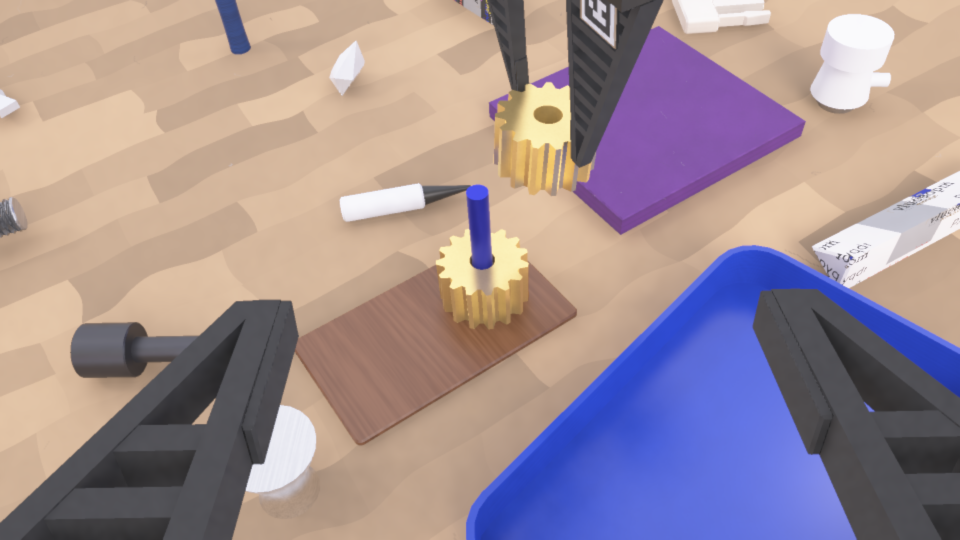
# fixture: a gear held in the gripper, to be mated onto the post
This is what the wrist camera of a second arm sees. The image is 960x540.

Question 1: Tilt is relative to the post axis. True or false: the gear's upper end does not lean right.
false

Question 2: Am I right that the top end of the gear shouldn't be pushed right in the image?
Yes

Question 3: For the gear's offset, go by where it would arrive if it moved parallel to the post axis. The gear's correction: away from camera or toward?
Toward the camera.

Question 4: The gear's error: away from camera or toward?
Away from the camera.

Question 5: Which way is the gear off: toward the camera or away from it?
Away from the camera, 11.5 mm.

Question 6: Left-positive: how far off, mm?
-23.9 mm

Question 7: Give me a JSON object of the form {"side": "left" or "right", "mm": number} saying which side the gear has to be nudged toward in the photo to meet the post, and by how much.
{"side": "left", "mm": 23.9}

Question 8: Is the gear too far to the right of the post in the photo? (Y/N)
Y
